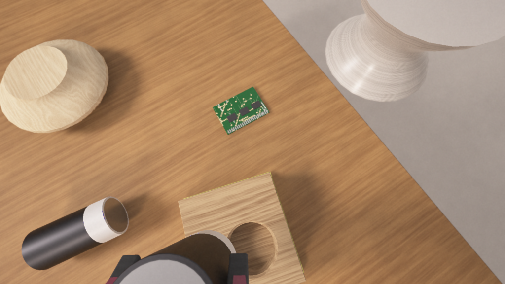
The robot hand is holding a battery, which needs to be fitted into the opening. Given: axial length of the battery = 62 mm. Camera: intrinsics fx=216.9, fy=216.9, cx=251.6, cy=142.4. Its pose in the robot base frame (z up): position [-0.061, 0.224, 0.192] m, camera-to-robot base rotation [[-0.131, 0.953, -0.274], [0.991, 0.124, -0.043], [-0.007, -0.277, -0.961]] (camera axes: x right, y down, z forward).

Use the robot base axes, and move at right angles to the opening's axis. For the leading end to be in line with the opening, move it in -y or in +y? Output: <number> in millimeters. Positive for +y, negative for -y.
+23.3

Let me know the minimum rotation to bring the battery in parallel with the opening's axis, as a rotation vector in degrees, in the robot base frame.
[0, 0, 0]

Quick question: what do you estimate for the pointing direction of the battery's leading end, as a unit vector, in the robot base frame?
[0.00, 0.00, -1.00]

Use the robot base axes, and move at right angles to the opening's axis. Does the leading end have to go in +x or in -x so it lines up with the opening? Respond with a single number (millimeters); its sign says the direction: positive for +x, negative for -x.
-3.0

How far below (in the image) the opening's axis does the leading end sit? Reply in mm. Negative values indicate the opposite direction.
-0.1
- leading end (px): [206, 263]
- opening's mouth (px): [251, 248]
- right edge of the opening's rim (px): [275, 248]
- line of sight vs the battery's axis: 16.8°
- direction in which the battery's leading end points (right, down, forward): [0.01, 0.28, 0.96]

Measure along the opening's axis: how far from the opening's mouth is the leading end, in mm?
Hard to tell from nearly end-on: about 34 to 53 mm. A side view would help.
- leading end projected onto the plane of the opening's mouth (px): [218, 248]
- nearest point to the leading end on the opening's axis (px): [250, 263]
